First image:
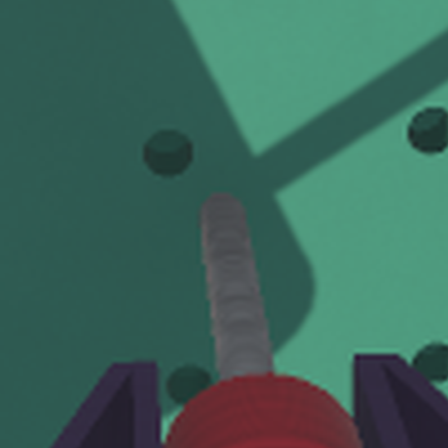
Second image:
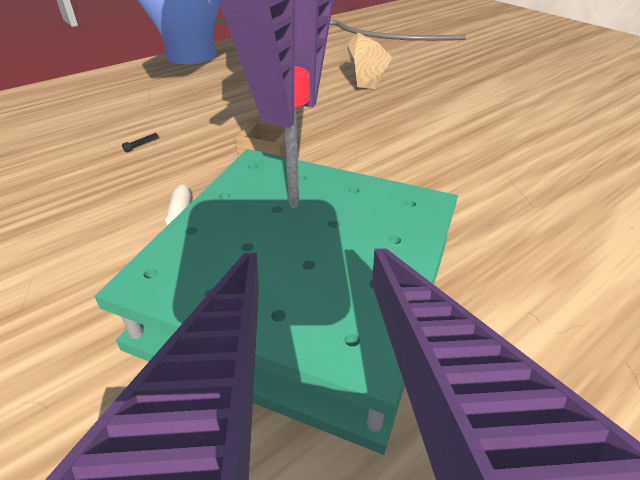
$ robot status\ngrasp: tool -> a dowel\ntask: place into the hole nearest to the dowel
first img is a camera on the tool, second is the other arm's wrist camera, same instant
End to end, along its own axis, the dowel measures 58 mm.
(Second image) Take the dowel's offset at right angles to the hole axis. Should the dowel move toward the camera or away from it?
toward

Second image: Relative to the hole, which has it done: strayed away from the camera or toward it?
away

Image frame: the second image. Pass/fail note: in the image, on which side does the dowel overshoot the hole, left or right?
Right

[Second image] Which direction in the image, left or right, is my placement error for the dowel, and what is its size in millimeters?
Right, 7.4 mm
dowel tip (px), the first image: [220, 205]
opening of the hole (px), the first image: [168, 153]
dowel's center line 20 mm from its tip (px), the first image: [234, 291]
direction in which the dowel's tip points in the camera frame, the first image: [-0.09, -0.44, 0.89]
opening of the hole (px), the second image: [277, 209]
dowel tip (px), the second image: [294, 206]
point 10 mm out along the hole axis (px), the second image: [275, 190]
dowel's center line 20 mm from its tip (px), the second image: [292, 166]
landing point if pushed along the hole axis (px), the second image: [294, 206]
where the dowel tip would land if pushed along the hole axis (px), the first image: [220, 204]
